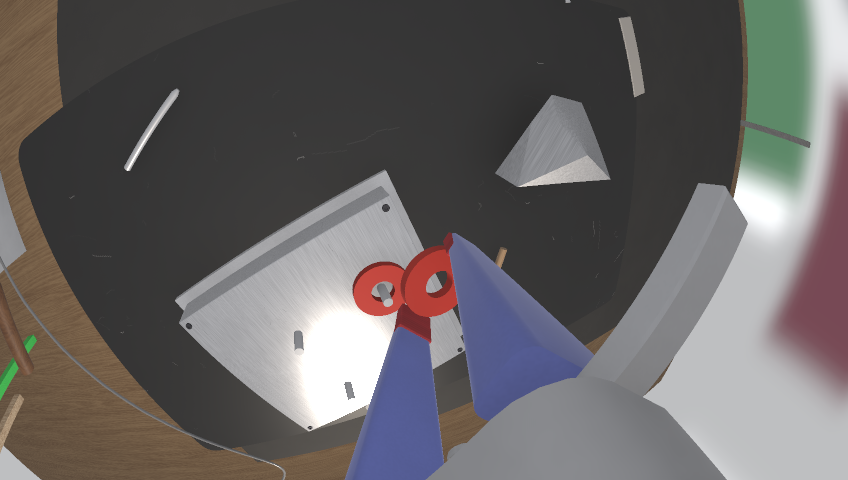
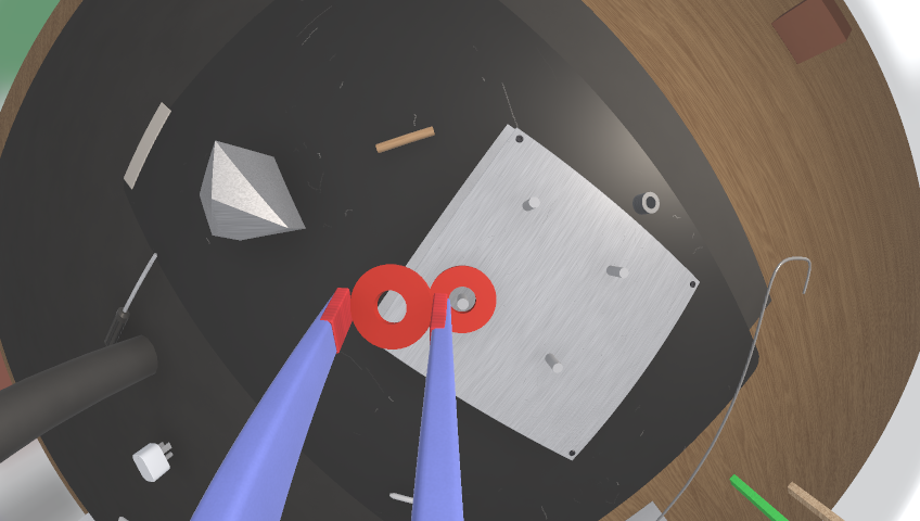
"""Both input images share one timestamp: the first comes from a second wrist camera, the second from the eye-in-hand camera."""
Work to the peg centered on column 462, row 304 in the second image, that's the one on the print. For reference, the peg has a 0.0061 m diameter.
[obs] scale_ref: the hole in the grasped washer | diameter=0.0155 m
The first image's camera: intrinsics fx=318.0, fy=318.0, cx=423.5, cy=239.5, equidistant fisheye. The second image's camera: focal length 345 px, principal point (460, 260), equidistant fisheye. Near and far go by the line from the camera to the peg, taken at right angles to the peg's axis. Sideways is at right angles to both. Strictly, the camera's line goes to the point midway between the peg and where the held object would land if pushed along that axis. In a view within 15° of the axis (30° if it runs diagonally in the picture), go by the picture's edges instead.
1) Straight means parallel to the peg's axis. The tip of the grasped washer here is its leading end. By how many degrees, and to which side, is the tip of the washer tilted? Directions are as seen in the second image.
5° to the right
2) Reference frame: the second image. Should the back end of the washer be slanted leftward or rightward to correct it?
It should be slanted rightward.
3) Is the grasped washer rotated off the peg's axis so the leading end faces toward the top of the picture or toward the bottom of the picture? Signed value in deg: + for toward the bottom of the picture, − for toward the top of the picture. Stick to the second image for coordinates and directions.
4
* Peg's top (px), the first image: (388, 302)
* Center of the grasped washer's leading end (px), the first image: (434, 279)
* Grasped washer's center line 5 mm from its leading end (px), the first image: (439, 284)
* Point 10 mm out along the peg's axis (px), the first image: (392, 312)
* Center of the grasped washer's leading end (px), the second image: (393, 306)
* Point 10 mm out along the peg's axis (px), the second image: (463, 307)
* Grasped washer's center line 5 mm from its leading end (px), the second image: (390, 307)
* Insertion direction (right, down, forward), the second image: [-0.02, -0.05, 1.00]
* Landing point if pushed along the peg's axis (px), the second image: (400, 297)
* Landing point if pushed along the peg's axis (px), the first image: (419, 259)
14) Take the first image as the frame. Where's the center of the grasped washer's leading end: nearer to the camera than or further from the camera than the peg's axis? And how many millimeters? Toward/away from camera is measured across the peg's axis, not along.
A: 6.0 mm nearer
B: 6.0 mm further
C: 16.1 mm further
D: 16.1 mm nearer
D
